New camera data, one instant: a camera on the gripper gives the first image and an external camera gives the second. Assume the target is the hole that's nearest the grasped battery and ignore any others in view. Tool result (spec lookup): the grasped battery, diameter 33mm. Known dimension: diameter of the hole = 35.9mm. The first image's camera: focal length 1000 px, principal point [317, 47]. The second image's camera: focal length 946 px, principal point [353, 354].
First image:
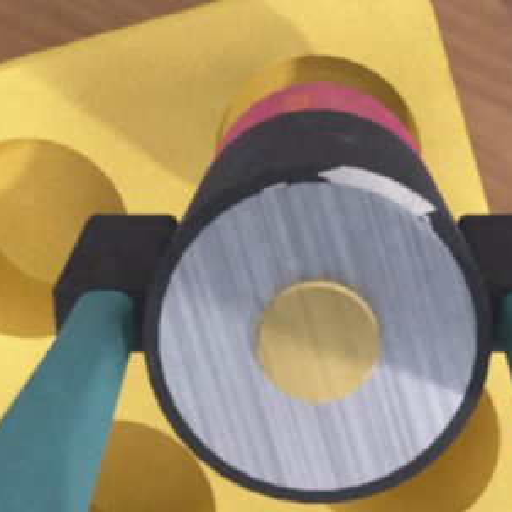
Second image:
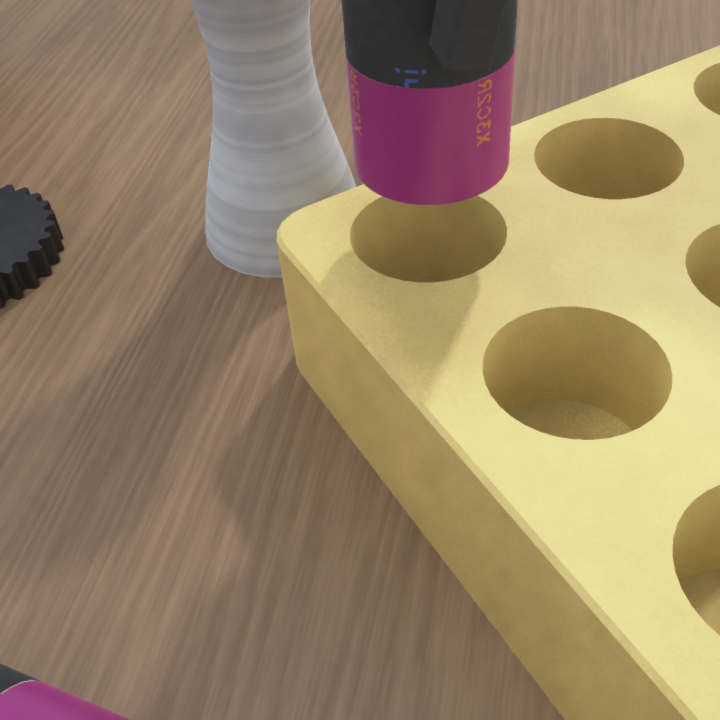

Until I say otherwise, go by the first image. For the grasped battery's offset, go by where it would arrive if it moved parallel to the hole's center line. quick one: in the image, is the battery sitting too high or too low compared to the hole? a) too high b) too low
b

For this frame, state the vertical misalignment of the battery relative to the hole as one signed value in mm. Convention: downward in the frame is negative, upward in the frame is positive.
-1.1 mm
